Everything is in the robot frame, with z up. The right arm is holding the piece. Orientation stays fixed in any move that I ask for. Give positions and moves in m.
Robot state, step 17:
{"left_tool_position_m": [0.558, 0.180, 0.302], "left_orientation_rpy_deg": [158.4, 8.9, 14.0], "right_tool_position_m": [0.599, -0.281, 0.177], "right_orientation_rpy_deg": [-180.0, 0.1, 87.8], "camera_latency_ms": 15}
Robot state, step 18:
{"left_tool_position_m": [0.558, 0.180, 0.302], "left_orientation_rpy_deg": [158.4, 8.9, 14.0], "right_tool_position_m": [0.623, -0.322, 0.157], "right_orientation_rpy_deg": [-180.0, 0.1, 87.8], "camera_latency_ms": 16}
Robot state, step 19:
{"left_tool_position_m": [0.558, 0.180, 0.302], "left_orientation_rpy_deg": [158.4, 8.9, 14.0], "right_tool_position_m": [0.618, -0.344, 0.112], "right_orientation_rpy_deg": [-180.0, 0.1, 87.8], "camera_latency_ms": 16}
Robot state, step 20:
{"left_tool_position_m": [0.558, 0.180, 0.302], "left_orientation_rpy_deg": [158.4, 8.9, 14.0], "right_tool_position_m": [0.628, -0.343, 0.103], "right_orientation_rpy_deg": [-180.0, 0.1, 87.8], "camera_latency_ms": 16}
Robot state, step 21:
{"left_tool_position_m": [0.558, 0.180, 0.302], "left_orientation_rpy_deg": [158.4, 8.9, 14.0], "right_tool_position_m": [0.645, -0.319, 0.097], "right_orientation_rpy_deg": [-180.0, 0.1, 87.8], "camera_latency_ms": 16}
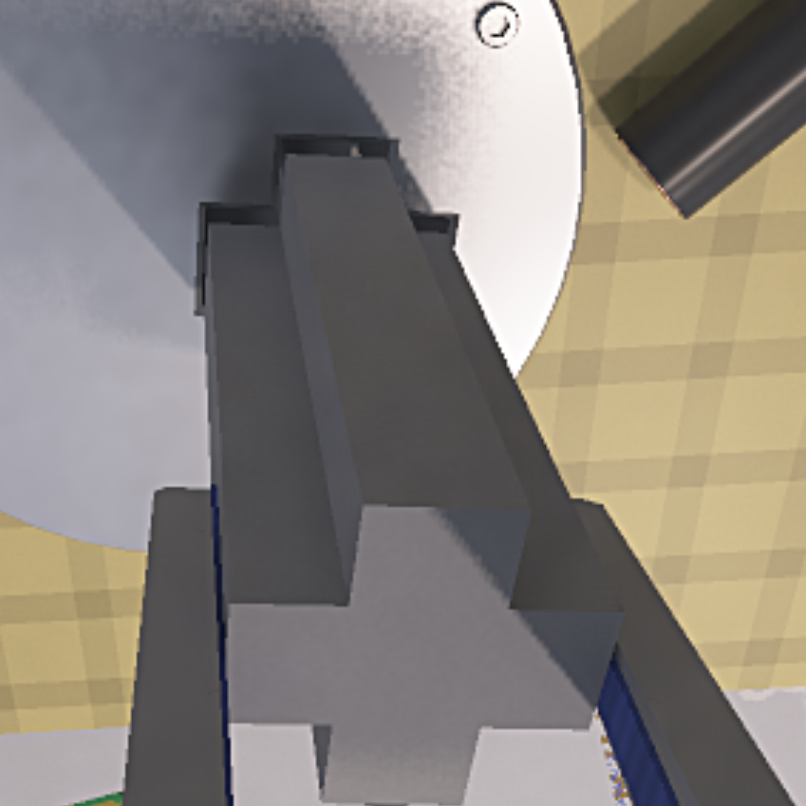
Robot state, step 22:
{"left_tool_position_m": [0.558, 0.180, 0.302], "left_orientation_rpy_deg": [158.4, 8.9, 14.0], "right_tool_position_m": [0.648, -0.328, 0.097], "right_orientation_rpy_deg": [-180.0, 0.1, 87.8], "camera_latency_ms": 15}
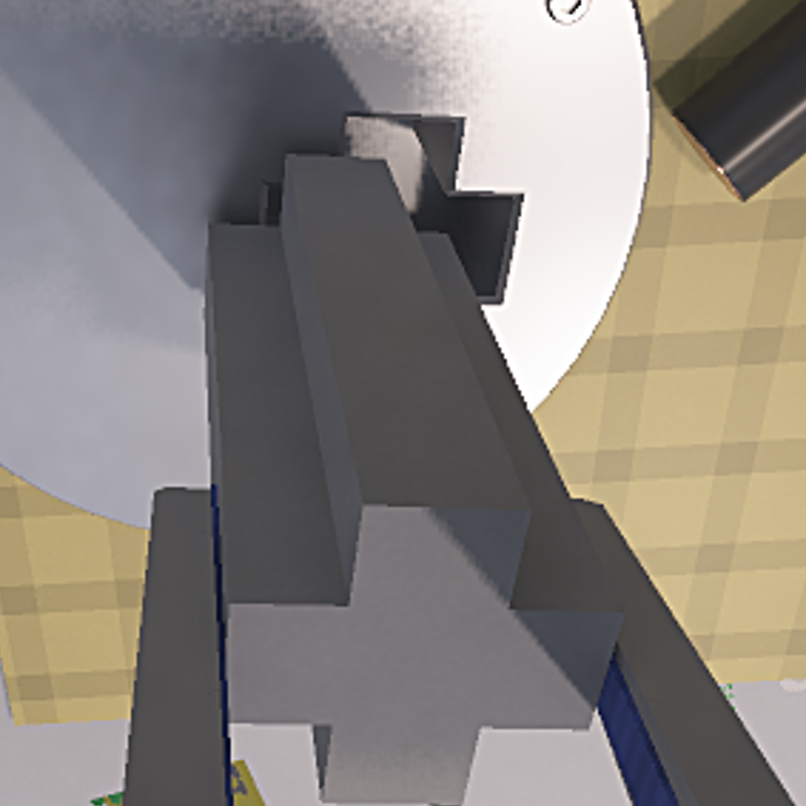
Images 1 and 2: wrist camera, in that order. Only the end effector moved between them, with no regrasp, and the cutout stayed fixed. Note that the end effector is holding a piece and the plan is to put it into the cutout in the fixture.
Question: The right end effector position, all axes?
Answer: [0.648, -0.328, 0.097]
